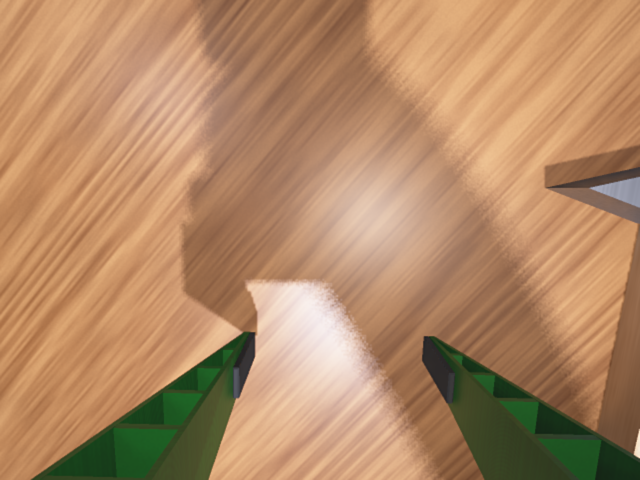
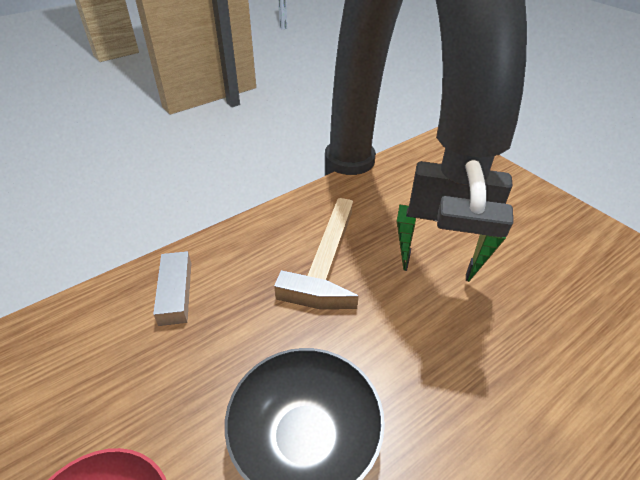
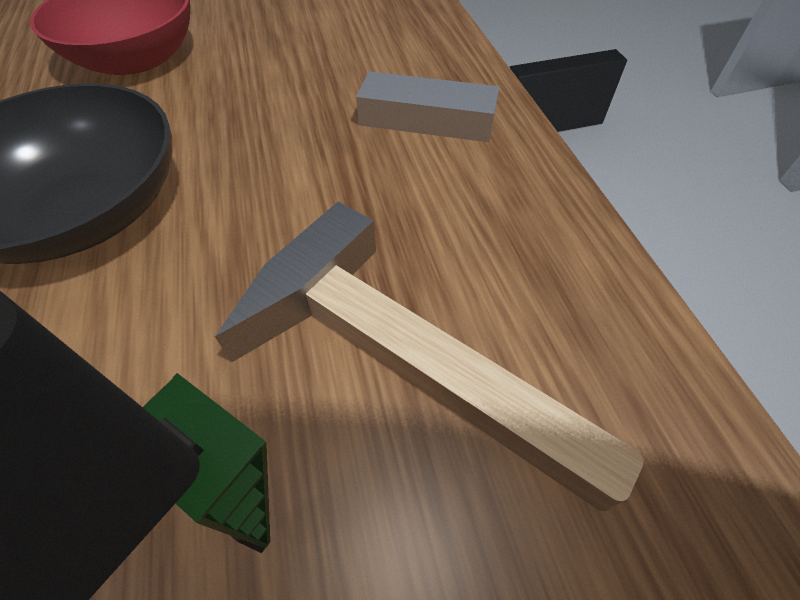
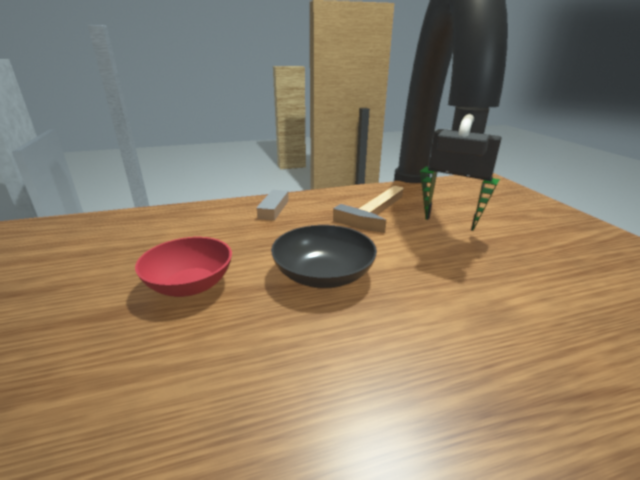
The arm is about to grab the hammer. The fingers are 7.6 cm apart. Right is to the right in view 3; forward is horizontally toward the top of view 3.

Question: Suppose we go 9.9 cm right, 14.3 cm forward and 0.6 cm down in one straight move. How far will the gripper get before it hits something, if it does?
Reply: About 9.2 cm
